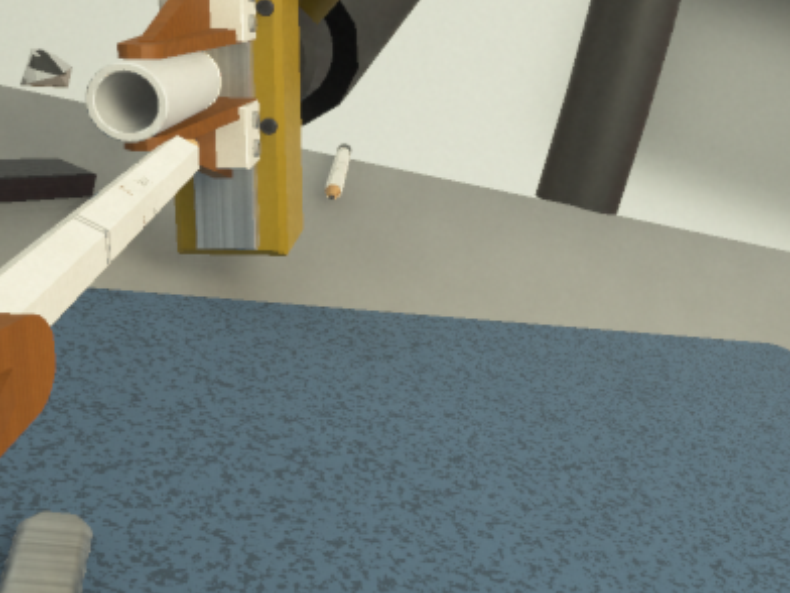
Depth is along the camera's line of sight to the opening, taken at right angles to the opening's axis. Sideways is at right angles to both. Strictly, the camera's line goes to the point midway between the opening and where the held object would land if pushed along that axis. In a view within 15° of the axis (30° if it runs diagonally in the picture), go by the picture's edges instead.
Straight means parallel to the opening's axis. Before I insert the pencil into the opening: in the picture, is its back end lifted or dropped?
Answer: Dropped

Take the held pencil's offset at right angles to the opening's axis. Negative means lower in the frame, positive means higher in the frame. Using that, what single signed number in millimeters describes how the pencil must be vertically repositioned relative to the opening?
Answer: +13 mm

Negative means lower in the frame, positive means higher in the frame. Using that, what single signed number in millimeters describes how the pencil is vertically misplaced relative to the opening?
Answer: -13 mm

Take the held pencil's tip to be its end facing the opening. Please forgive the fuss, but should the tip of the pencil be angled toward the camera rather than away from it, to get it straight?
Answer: Yes

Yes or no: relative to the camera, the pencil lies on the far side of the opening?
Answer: No

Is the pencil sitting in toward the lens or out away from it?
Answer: in

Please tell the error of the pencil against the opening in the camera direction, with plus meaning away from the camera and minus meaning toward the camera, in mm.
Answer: -9 mm
